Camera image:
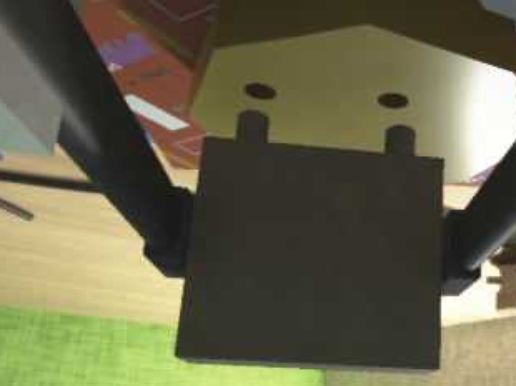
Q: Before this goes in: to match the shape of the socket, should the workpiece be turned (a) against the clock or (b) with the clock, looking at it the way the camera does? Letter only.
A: a

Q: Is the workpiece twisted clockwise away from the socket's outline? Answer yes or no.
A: Yes

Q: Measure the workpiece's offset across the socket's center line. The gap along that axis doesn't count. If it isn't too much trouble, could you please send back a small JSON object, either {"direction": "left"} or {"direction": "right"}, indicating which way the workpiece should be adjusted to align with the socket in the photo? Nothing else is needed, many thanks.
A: {"direction": "left"}

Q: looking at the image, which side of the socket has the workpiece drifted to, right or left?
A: right

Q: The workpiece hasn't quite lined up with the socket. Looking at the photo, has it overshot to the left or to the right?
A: It has overshot to the right.

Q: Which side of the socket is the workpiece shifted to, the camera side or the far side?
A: The camera side, 14.0 mm.
